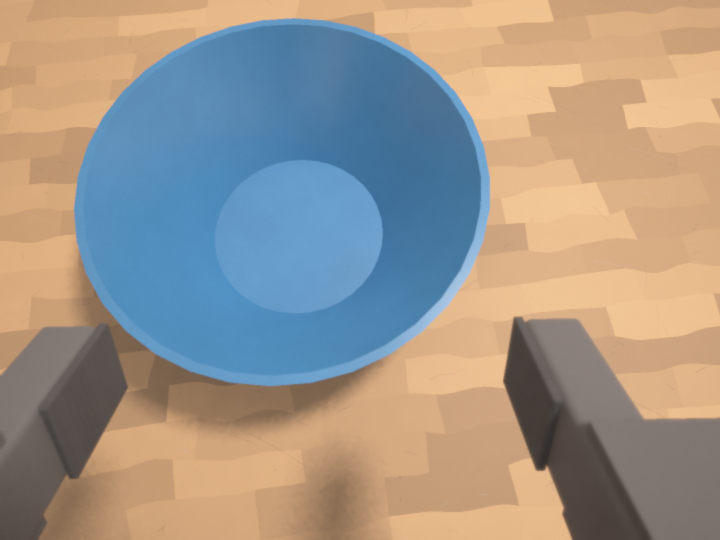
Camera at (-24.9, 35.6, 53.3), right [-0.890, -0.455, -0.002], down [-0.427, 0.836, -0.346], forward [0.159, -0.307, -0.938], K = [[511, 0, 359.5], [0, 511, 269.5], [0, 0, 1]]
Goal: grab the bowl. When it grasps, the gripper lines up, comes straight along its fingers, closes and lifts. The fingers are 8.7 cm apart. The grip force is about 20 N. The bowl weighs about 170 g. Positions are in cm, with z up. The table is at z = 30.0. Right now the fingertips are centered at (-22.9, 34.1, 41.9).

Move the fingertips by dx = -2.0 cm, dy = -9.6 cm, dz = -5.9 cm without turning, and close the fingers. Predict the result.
It swings in the fingers, since they grip too far from its center of mass.
